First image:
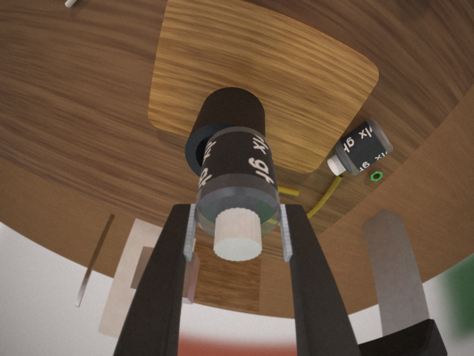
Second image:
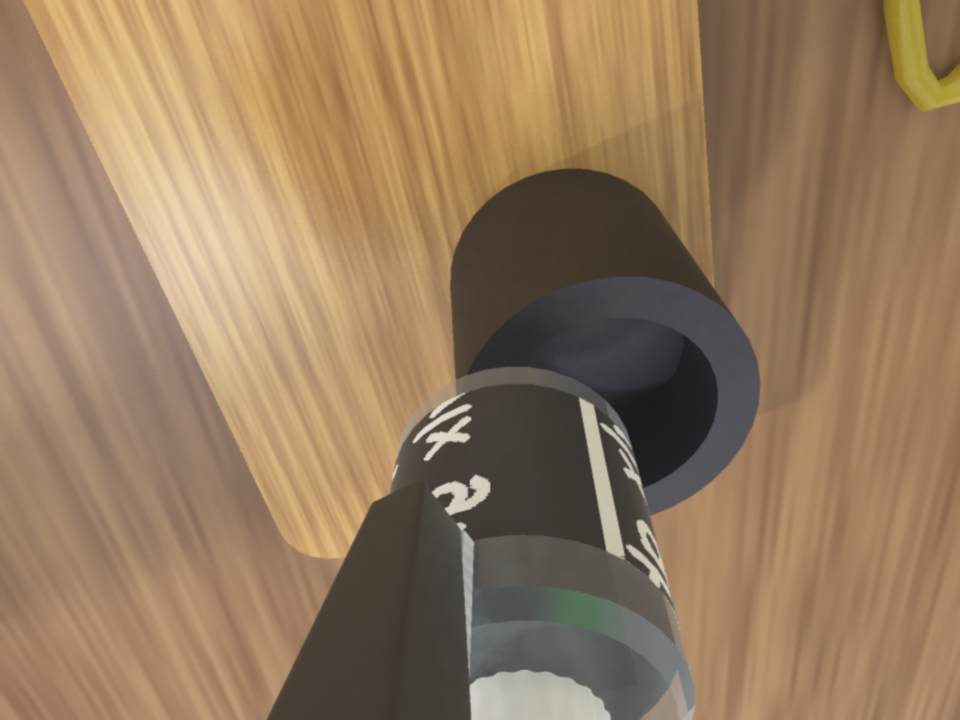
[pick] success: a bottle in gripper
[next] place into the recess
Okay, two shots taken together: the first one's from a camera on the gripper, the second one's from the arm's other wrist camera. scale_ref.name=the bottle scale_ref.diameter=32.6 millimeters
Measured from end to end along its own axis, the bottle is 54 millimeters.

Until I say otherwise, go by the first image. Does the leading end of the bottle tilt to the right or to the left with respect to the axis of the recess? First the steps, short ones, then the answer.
Leading end at (238, 152)
50 mm back along its center line: (237, 239)
If it were straight, that would be at (226, 242)
The difference has a component of 10.3 px to the right
At about 2.85 px/mm, that's 10.3 / 2.85 = 3.6 mm
Its rear end leans asin(3.6 / 50) = 4° that way, so its leading end points to the left
=> left
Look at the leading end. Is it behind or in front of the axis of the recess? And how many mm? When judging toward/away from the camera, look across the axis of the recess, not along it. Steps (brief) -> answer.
The first image: leading end at (238, 152), recess at (224, 157)
The second image: leading end at (514, 460), recess at (609, 413)
Let g be the gap along the axis, d the offset away from the first image's camera, and s the offset to the right in the first image
s ≈ 6.6 mm
In the first image it looks -3.8 mm out along the axis: 0.65 g + 0.76 d - 0.03 s = -3.8
In the second image it looks -14.7 mm across the axis (right is positive): 1.0 d - 0.05 s = -14.7
Solving: g = 11.3 mm, d = -14.4 mm
=> in front, 14.4 mm
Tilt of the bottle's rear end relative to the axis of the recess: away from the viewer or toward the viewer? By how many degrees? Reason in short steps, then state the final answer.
If it were straight, the bottle would be seen about 39° from end-on
It's seen about 37° from end-on
Its rear end leans 39 - 37 = 2° toward the viewer, so its leading end points away from the viewer
=> toward, 2°
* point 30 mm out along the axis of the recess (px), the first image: (217, 198)
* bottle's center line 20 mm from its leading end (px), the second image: (517, 561)
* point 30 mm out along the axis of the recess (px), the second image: (657, 557)
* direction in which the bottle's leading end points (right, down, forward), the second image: [0.02, -0.48, 0.87]
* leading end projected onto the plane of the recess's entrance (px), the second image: (507, 414)
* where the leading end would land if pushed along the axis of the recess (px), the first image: (239, 139)
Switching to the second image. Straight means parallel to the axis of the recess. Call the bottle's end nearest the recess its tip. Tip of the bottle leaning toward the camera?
No
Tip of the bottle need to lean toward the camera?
Yes
